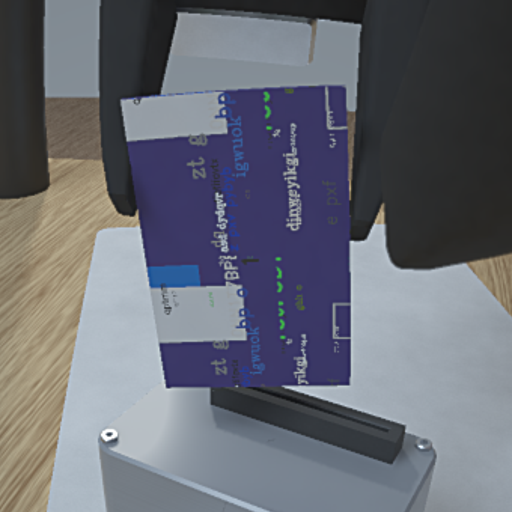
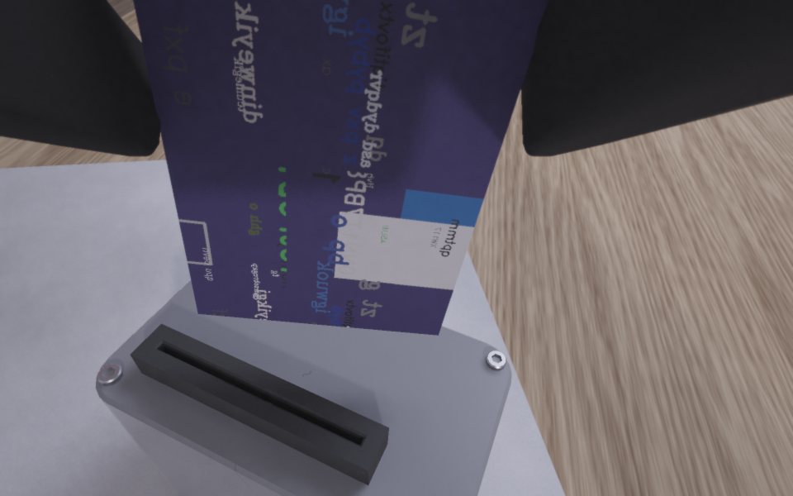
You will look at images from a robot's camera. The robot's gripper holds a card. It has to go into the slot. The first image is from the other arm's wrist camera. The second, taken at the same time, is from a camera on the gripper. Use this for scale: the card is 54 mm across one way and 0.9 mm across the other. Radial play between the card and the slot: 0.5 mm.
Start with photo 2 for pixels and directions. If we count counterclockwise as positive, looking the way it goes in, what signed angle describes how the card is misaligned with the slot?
24°
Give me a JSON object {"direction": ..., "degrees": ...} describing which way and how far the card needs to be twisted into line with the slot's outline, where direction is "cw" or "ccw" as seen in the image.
{"direction": "cw", "degrees": 24}
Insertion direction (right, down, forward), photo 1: [0.00, 0.83, 0.56]
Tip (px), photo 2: [321, 324]
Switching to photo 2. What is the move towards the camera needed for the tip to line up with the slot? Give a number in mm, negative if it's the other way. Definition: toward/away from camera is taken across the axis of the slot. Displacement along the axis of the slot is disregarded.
+4.9
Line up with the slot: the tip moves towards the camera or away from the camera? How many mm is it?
Towards, 4.9 mm
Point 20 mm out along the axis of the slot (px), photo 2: [238, 339]
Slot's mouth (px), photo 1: [305, 403]
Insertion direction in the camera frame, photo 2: [-0.06, 0.71, 0.70]
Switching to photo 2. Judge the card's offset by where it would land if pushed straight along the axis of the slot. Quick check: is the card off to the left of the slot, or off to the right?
It's off to the right.
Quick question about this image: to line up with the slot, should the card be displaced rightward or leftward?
It should be displaced leftward.
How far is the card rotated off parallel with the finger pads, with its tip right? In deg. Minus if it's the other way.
-9
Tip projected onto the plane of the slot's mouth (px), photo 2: [324, 352]
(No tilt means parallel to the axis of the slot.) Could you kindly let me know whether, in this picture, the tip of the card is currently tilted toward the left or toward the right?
The tip is tilted toward the left.
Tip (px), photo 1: [257, 386]
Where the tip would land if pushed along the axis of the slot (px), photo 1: [255, 419]
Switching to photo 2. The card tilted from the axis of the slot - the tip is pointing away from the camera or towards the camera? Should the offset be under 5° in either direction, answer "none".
none
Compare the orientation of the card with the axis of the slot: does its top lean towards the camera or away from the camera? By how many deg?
Away, 1°
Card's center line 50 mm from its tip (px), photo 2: [334, 124]
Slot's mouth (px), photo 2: [254, 389]
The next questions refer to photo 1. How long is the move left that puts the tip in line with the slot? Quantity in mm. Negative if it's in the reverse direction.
-14.8
